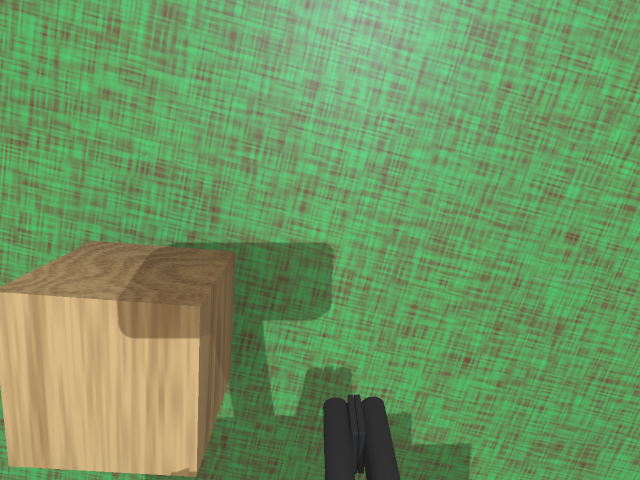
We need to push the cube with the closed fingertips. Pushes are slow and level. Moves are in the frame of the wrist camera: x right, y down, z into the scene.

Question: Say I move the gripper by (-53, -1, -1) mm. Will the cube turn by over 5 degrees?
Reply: Yes.

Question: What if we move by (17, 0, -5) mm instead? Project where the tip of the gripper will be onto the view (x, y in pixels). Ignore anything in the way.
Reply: (411, 419)

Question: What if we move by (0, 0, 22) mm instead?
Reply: (348, 388)

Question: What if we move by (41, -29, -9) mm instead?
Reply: (500, 324)

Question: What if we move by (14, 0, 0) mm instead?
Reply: (397, 413)

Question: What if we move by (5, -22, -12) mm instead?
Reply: (375, 352)

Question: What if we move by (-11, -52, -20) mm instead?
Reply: (316, 246)

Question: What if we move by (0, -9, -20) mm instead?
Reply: (359, 410)
